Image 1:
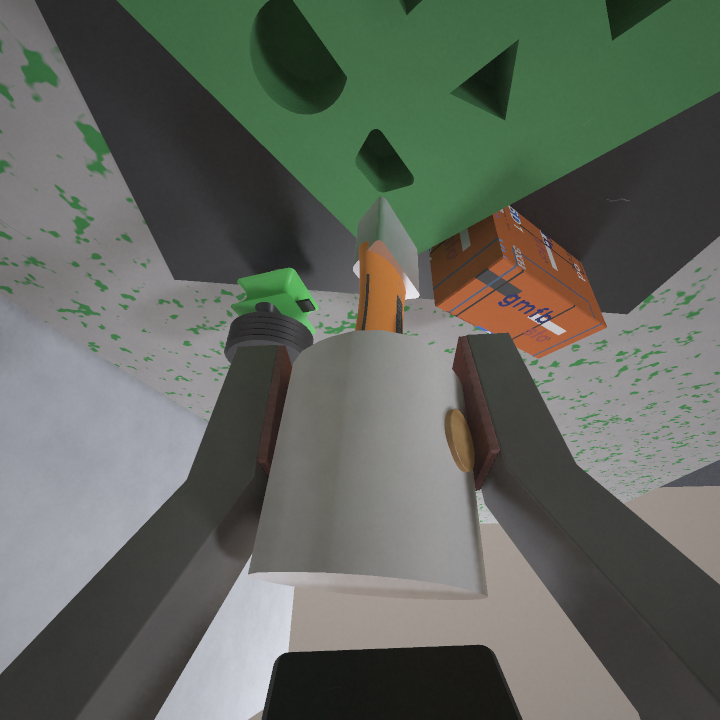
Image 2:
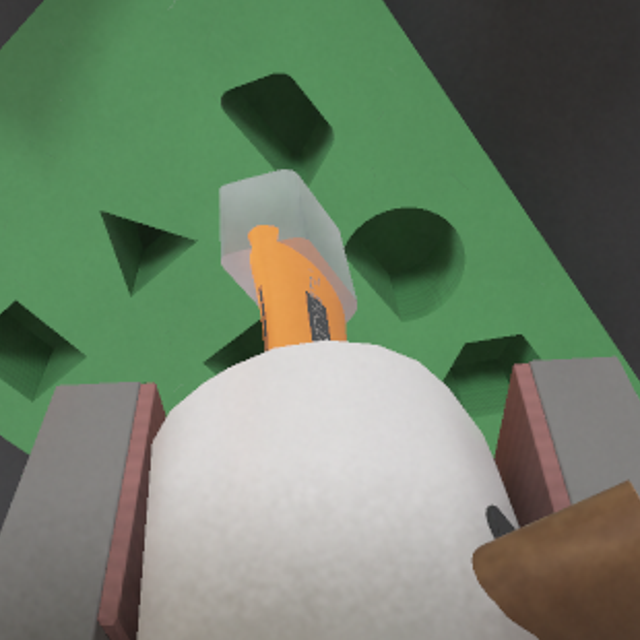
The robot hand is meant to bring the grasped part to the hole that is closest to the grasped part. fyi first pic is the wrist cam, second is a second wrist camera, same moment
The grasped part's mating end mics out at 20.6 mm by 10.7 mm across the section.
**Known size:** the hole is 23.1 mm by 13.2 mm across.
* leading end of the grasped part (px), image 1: [385, 219]
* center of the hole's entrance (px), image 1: [382, 167]
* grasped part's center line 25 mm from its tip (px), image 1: [383, 277]
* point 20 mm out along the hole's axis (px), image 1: [382, 205]
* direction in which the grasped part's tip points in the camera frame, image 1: [0.07, -0.81, 0.59]
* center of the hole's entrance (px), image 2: [284, 127]
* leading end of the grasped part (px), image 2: [285, 200]
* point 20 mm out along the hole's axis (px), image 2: [287, 166]
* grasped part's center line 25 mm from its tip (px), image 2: [299, 292]
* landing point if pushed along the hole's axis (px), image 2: [281, 137]
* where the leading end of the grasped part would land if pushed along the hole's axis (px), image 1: [384, 161]

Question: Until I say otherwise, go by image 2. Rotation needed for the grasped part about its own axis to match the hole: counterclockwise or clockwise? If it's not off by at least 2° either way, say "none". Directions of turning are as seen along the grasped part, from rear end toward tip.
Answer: counterclockwise

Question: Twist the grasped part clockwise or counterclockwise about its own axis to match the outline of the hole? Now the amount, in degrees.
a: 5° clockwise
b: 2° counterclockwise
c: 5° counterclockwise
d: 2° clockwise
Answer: c

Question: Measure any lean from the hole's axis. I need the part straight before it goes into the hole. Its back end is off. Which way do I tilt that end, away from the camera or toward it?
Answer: Toward the camera.

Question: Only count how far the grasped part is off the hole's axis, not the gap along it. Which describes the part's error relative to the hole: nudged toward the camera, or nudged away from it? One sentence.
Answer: It's nudged away from the camera.

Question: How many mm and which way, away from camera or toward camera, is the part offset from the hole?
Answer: 2 mm away from the camera.

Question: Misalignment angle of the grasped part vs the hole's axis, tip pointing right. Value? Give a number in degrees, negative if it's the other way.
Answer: -2

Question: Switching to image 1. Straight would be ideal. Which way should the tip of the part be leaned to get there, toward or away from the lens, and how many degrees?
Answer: Toward the lens, 5°

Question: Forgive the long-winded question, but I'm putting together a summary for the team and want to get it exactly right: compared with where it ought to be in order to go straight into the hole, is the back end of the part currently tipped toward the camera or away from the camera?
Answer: Toward
